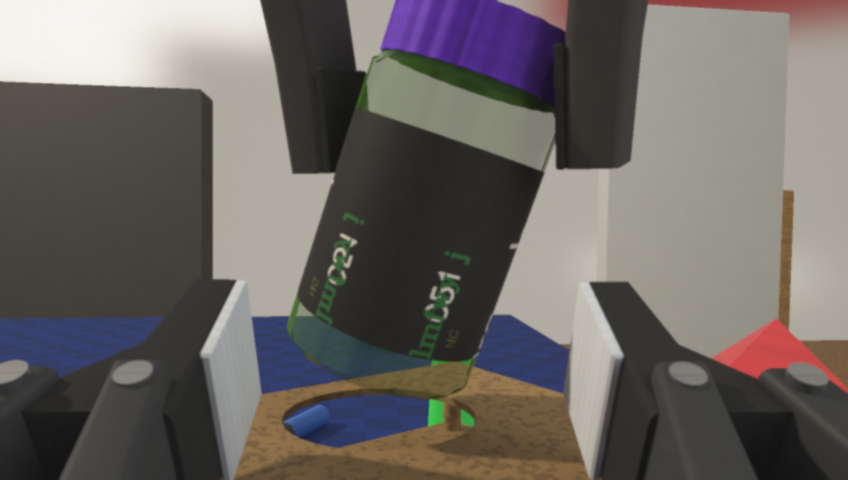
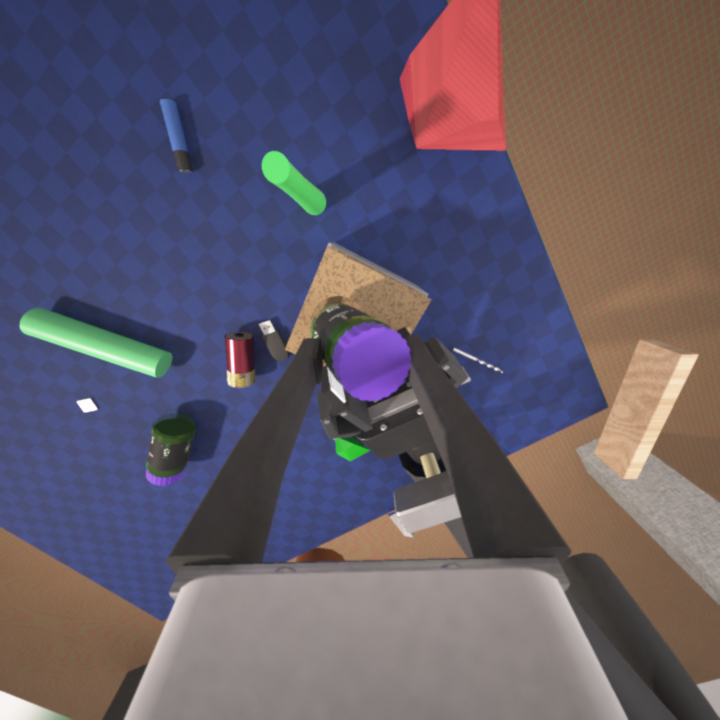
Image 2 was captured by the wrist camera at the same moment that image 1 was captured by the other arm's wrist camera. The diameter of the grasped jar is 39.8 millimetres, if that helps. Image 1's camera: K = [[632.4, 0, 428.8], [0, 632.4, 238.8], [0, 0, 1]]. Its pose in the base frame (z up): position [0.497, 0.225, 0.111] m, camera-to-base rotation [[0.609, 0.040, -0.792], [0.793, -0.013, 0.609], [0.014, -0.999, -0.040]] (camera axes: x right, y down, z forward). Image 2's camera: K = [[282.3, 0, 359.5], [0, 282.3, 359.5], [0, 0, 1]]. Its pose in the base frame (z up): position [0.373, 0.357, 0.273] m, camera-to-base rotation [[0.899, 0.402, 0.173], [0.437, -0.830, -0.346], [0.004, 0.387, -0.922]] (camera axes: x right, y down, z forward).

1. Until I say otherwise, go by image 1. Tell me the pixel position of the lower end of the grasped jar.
[376, 357]
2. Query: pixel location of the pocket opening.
[380, 414]
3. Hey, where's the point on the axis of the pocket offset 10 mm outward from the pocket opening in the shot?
[380, 368]
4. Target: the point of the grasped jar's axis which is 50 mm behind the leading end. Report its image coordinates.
[453, 131]
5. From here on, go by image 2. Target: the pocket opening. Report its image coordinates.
[338, 323]
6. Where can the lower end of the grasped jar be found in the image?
[337, 331]
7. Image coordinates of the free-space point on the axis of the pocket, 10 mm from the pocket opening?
[338, 327]
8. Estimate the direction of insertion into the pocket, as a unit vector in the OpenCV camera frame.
[0.00, -0.39, 0.92]
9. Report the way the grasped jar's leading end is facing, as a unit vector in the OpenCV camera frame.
[-0.33, -0.32, 0.89]
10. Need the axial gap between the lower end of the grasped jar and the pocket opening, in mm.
12.8 mm
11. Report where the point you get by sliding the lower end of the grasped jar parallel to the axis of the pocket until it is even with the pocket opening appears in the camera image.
[338, 326]
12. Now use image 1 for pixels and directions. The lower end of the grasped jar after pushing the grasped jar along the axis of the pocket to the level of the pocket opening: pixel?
[375, 416]
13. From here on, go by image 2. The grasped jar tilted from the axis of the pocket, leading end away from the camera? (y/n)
Yes
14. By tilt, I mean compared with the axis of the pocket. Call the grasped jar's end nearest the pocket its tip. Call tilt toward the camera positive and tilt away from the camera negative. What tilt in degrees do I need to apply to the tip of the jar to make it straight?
+8°
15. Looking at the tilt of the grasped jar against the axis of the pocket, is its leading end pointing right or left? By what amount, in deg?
Left, 18°
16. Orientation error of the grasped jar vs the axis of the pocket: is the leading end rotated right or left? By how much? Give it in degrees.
Left, 18°
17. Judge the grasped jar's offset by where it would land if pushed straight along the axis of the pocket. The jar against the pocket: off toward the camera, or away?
away
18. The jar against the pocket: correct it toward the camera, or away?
toward the camera
